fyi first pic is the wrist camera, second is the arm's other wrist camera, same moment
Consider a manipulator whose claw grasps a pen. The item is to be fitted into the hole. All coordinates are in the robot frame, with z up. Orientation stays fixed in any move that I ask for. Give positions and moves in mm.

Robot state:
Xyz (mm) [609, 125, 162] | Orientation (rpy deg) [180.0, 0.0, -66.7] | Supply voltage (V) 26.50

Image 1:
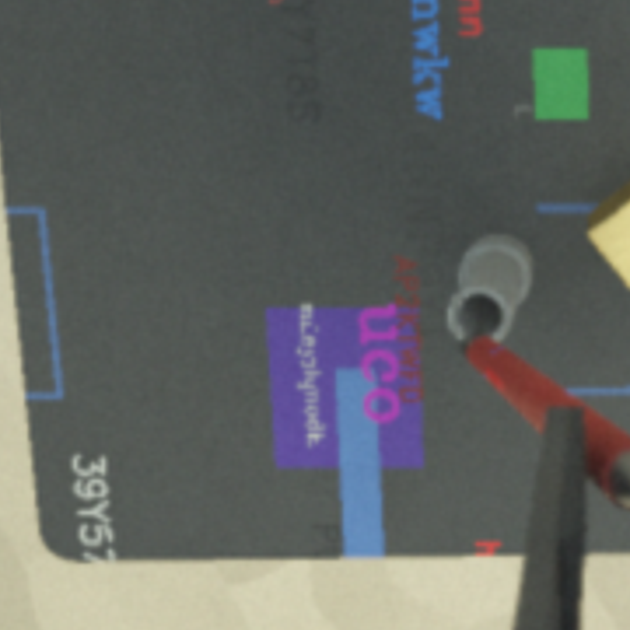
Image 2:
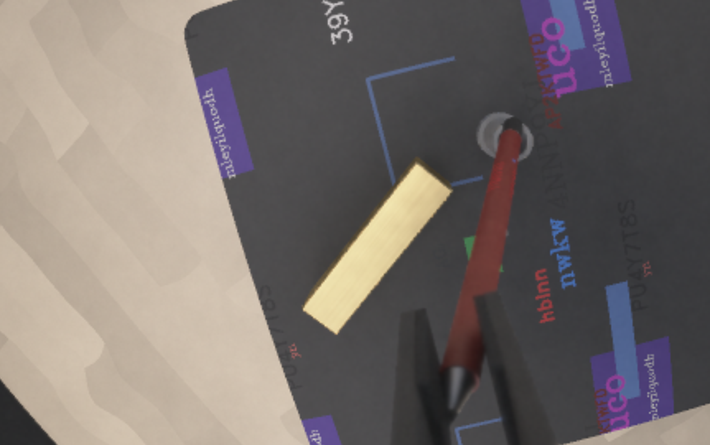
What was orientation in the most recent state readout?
[180.0, 0.0, -66.7]
